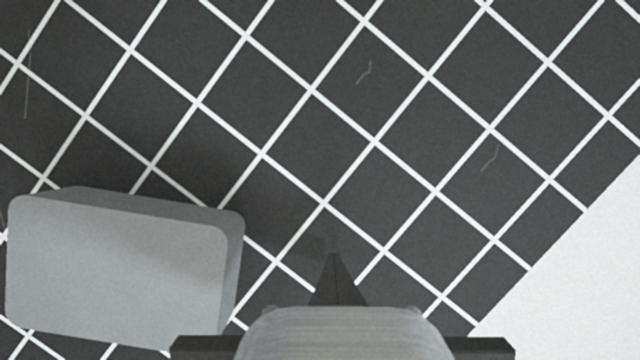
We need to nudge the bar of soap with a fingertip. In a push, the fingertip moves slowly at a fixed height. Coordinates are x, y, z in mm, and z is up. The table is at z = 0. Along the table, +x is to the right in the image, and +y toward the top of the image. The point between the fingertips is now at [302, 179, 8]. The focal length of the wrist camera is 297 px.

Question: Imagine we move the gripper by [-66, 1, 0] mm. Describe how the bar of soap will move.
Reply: It slides along with almost no turn.

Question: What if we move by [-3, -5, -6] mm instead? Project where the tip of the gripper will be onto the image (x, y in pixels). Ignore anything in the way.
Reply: [327, 268]
